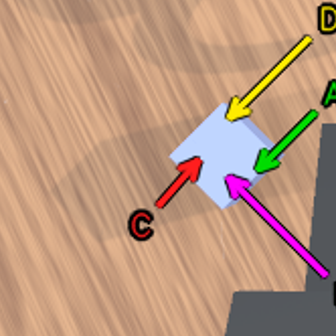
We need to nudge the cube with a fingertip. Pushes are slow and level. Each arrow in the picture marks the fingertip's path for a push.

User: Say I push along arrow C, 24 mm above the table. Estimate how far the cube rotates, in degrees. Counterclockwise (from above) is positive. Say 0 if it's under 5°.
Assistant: -16
